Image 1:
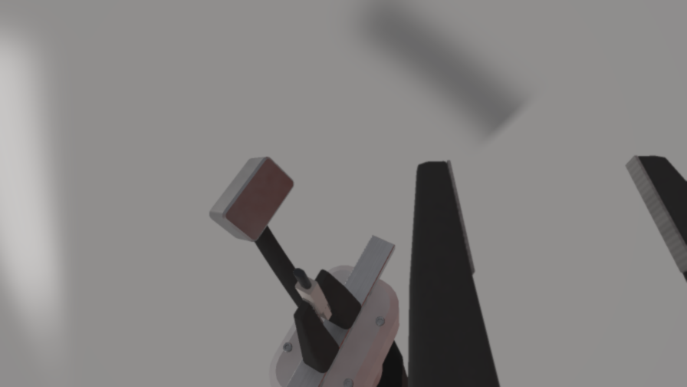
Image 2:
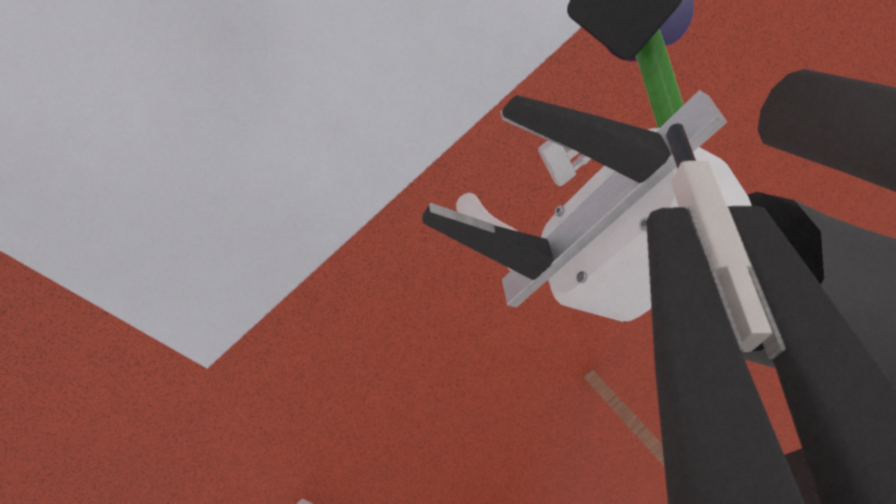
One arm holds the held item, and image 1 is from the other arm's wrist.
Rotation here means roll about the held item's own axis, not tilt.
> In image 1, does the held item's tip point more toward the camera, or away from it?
Toward
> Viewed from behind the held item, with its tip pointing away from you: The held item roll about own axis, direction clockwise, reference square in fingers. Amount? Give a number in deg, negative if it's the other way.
0
